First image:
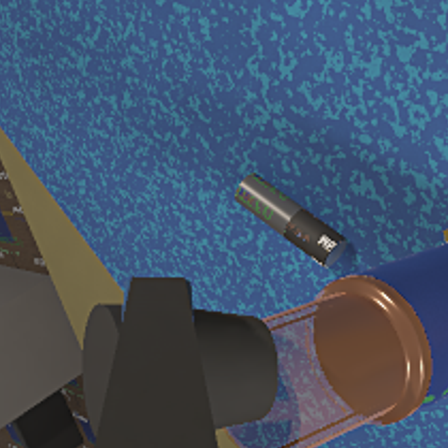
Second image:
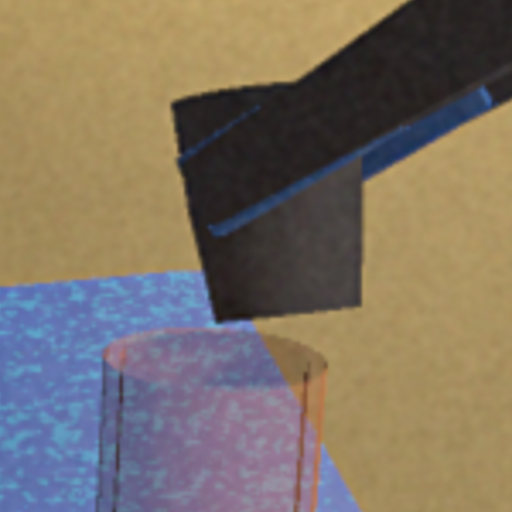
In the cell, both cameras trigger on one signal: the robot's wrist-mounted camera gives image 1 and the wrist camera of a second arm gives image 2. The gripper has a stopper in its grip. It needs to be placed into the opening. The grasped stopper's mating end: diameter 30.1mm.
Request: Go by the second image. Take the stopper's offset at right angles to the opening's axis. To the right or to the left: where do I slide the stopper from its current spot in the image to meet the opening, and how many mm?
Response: To the left, 11.6 mm
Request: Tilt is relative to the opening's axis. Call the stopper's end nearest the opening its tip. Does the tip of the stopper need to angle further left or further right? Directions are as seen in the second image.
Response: Further left
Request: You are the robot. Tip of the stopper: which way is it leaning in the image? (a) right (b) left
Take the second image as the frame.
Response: a
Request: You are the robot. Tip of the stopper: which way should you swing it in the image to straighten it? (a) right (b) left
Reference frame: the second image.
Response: b
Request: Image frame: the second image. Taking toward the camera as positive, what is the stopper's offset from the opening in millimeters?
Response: -9.6 mm
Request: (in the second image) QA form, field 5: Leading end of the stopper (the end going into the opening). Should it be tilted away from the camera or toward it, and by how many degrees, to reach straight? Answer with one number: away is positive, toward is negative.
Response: 15°
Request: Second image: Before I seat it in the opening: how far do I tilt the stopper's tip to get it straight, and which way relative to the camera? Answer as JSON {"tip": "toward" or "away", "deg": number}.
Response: {"tip": "away", "deg": 15}
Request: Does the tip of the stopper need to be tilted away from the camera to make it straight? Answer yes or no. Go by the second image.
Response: yes
